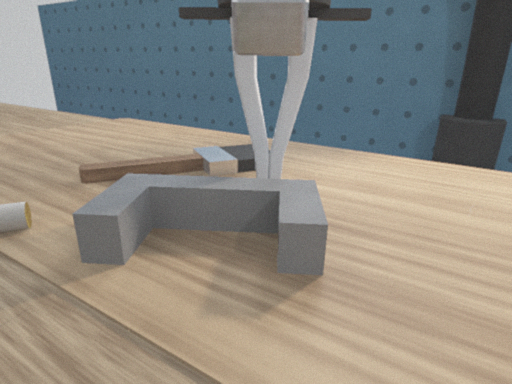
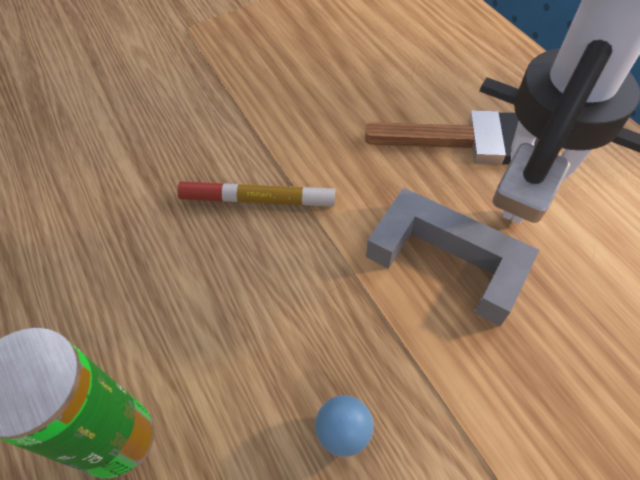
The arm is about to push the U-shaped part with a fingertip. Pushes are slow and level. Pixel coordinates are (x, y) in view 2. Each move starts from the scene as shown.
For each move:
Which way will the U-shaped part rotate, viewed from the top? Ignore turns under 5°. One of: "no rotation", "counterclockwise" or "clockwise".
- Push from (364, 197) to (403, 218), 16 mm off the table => no rotation
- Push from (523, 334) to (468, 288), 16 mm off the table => clockwise
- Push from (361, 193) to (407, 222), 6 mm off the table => no rotation
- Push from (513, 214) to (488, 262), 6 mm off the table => clockwise
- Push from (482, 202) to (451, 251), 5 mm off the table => no rotation
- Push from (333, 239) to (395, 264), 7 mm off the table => counterclockwise
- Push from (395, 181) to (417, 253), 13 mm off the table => counterclockwise
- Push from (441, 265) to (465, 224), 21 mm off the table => no rotation
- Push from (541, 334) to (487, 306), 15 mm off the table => clockwise
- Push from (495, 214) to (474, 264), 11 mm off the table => clockwise
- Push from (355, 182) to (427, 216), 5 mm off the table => clockwise
